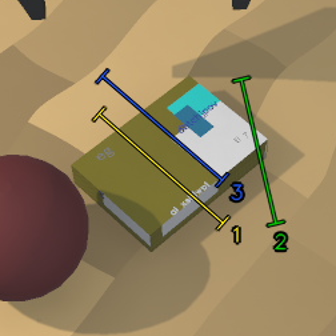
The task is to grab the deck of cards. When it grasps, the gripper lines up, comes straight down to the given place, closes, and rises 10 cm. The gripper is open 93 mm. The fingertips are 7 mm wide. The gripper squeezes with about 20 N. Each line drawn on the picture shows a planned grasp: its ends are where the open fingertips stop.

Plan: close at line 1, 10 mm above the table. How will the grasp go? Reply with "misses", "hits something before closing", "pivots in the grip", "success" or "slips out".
success
